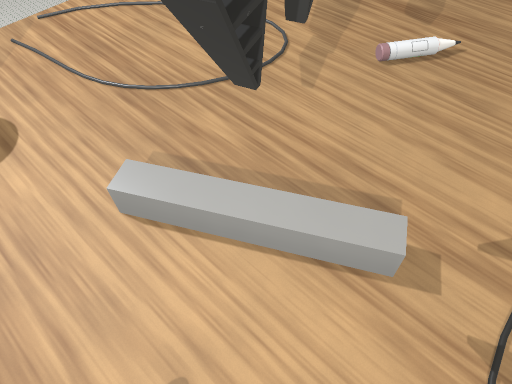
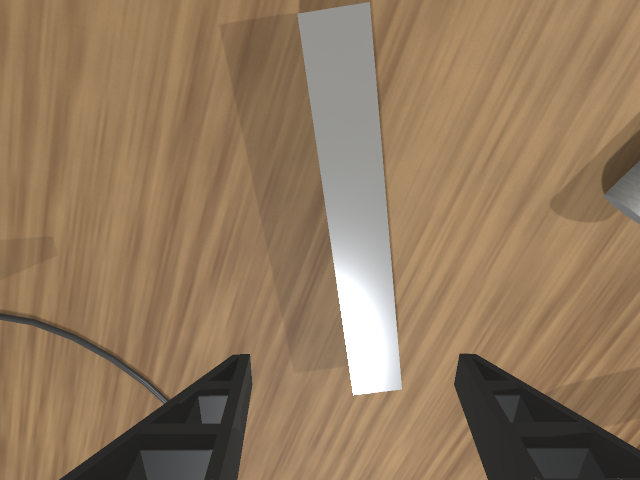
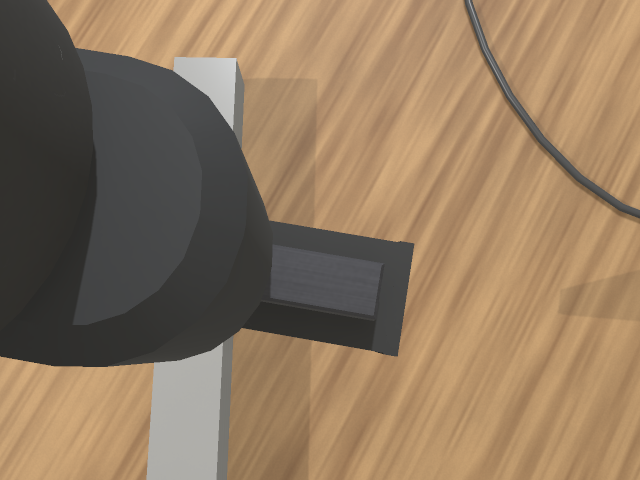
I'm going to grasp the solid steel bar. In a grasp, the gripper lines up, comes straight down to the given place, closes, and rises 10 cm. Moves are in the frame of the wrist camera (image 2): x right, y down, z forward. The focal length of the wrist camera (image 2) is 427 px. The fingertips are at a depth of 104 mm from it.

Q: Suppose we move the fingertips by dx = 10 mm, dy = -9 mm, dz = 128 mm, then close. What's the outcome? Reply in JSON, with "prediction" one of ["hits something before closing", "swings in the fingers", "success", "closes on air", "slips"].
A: {"prediction": "swings in the fingers"}

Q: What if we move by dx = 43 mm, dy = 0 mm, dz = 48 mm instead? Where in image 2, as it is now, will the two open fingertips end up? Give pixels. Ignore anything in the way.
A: (392, 328) and (532, 328)

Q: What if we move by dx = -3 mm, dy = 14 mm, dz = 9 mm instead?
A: (244, 412) and (434, 412)

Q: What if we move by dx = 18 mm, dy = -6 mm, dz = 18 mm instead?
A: (324, 329) and (499, 329)

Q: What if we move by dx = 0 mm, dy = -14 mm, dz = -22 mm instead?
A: (232, 331) and (493, 331)

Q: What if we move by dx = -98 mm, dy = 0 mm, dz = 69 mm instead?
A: (36, 318) and (161, 318)

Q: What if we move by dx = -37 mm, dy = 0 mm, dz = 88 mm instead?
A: (199, 310) and (311, 310)

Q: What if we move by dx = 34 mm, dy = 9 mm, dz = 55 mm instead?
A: (366, 349) and (500, 349)
